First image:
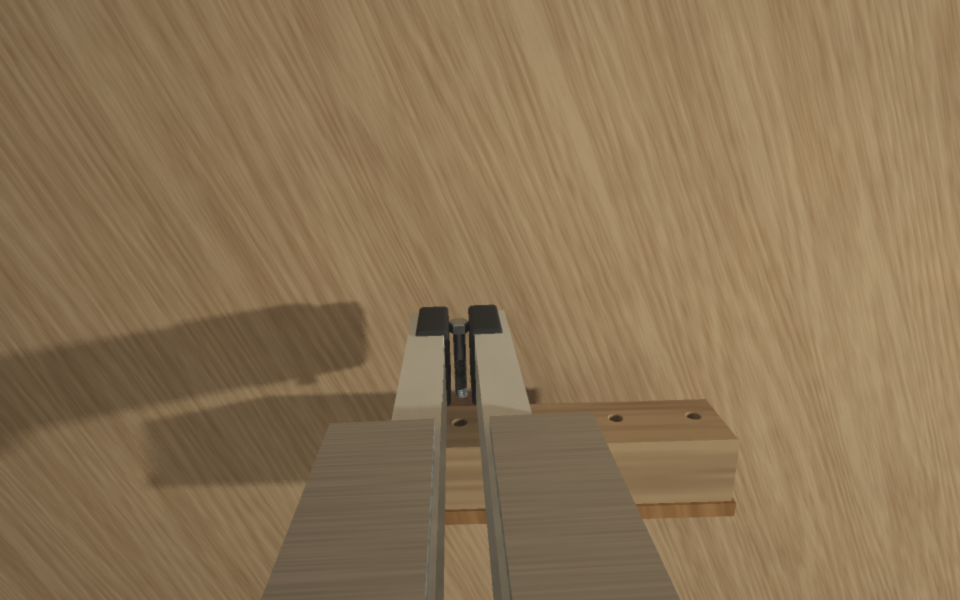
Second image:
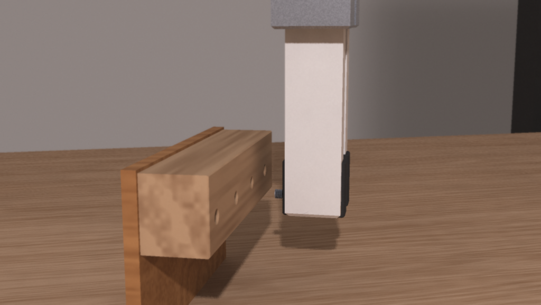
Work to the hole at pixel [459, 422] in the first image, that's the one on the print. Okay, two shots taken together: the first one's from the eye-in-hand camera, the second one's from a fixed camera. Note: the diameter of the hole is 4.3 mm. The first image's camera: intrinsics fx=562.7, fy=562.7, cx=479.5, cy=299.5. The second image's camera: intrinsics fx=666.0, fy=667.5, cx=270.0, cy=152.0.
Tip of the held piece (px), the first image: [461, 395]
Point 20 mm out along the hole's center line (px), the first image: [457, 363]
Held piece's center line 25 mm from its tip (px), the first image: [458, 322]
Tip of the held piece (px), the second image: [275, 193]
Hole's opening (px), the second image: [264, 170]
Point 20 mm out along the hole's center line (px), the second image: [314, 171]
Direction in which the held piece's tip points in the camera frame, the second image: [-0.98, -0.03, 0.19]
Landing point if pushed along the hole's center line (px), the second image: [264, 193]
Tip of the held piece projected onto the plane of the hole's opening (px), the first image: [461, 407]

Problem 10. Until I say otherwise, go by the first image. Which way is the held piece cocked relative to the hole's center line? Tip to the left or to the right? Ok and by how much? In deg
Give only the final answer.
0.0°

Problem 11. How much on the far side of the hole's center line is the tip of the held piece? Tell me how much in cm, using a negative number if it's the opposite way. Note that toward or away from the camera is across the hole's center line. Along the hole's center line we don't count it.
0.94

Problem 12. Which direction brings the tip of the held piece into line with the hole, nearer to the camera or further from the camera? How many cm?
Nearer, 0.94 cm
